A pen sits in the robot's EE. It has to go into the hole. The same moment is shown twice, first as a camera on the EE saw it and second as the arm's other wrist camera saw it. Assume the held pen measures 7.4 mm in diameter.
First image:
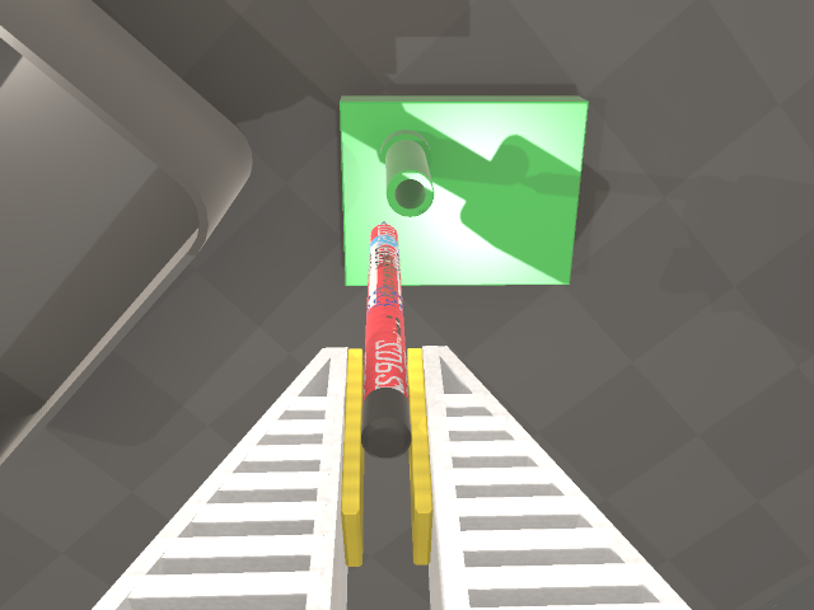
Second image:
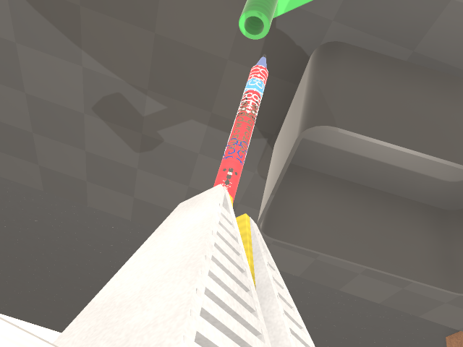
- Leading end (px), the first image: (383, 222)
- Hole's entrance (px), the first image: (410, 194)
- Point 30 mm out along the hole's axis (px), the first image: (414, 225)
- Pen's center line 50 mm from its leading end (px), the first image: (384, 293)
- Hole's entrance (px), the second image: (253, 25)
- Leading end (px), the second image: (264, 54)
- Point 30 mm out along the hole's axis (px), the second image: (240, 65)
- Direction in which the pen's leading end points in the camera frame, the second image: [0.22, -0.75, 0.63]
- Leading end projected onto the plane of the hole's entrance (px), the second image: (270, 36)
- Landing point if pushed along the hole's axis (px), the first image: (383, 207)
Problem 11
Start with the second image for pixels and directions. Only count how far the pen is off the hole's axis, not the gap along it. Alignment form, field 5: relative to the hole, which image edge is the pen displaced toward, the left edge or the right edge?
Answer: Right edge
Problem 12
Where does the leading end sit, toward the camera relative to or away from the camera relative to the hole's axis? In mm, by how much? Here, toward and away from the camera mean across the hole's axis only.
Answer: Away, 2.6 mm
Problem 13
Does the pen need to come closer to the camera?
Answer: Yes.
